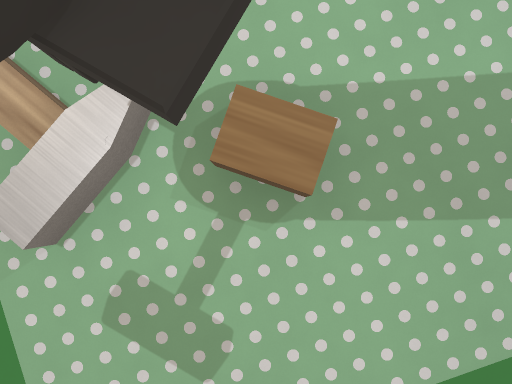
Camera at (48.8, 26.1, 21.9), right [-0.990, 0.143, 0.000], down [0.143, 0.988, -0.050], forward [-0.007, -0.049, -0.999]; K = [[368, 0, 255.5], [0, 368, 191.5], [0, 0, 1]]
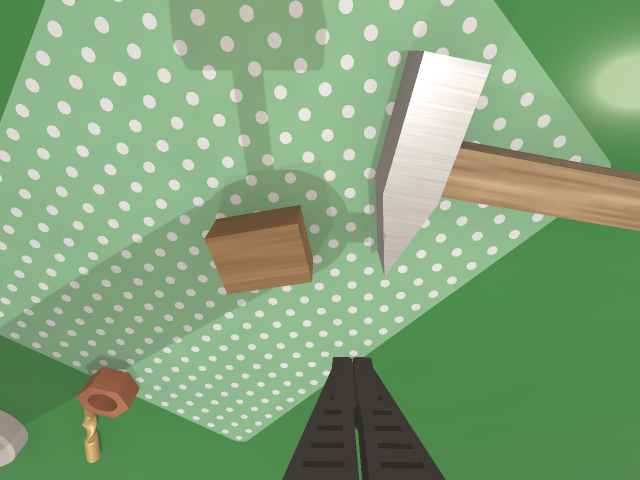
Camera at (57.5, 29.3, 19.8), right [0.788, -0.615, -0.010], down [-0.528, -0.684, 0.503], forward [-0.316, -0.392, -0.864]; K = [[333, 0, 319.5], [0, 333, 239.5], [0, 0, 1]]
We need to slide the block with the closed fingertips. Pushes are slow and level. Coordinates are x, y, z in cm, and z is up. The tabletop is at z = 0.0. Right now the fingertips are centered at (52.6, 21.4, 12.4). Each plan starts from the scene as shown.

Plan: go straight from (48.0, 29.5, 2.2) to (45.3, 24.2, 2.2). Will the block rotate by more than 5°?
Yes.

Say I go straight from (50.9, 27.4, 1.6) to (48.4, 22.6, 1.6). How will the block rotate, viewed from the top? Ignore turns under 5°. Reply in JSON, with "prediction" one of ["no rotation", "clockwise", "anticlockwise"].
{"prediction": "clockwise"}

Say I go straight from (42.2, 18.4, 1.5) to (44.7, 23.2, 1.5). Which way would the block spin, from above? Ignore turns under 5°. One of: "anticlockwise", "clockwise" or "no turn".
clockwise

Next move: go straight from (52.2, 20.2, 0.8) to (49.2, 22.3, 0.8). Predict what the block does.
It slides, and turns counterclockwise by about 5° (seen from above).

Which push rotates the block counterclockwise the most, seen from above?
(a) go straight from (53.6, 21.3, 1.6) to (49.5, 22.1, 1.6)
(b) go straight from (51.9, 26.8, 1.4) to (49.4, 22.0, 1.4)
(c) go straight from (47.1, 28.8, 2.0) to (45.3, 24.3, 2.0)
(c)
